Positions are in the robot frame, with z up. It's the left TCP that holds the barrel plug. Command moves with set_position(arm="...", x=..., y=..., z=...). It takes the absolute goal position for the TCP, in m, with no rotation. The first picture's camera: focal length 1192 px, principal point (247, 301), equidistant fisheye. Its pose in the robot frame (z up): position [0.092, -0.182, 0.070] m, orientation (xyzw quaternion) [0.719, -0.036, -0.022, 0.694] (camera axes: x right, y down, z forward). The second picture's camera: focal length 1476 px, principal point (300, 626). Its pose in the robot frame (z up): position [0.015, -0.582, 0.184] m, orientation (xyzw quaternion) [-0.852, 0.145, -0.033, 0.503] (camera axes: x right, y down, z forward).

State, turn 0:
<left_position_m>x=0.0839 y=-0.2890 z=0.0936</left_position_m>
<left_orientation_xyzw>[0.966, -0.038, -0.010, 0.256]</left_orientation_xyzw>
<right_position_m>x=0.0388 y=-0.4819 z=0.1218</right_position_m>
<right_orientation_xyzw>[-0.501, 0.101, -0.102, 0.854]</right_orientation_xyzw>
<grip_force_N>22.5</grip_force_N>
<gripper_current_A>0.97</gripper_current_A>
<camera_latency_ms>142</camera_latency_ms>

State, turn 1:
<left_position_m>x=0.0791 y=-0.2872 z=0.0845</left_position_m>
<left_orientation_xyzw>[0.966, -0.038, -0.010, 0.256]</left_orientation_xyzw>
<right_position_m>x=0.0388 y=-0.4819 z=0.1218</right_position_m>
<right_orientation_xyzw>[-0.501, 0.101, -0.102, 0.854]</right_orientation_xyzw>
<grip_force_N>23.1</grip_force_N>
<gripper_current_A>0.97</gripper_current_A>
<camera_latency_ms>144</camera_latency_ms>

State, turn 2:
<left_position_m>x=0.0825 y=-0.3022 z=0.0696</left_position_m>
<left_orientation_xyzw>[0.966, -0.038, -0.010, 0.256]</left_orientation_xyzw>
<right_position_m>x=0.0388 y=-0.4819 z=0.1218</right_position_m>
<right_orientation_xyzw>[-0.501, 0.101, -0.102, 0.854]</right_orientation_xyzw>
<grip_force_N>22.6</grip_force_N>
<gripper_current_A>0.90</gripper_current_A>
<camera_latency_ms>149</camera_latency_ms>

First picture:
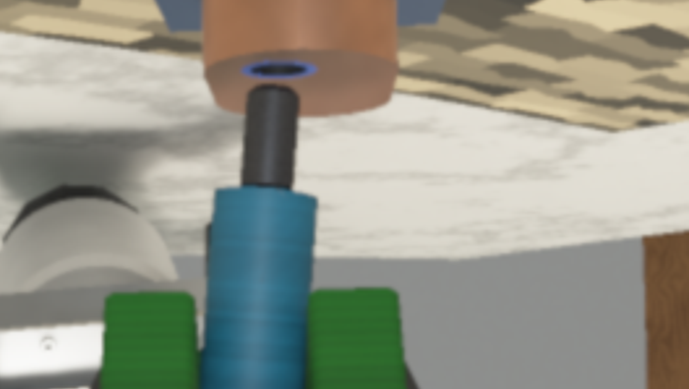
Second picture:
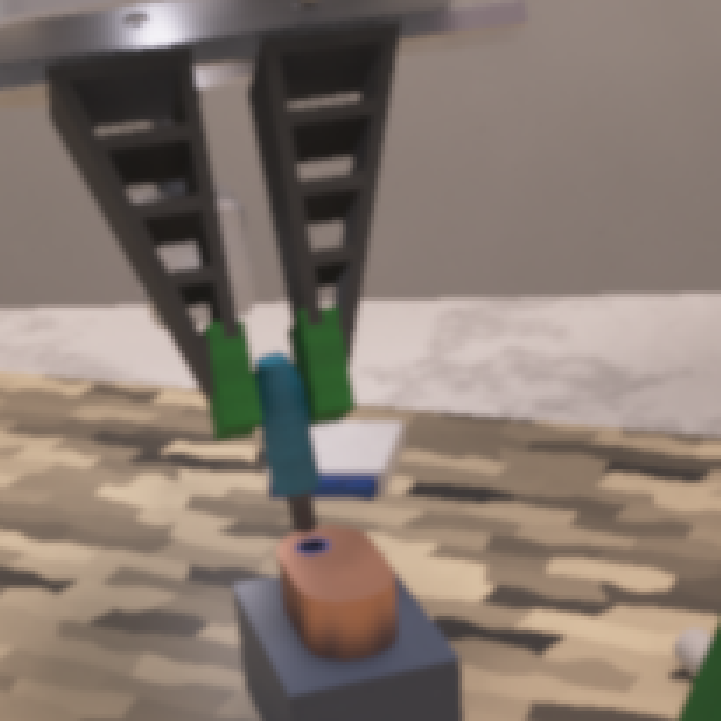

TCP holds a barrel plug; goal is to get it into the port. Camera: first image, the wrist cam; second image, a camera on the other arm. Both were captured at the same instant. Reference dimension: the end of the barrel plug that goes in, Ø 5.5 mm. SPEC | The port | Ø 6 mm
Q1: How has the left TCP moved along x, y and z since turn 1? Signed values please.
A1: x=0.0034 y=-0.0150 z=-0.0149
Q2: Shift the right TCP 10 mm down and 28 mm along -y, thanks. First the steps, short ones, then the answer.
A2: Now at x=0.0388 y=-0.4819 z=0.1218
Move by x=0.0000 y=-0.0280 z=-0.0100
x: 0.0388 + 0.0000 = 0.0388
y: -0.4819 - 0.0280 = -0.5099
z: 0.1218 - 0.0100 = 0.1118
So: set_position(arm="right", x=0.0388, y=-0.5099, z=0.1118)
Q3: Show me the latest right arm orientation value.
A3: [-0.501, 0.101, -0.102, 0.854]
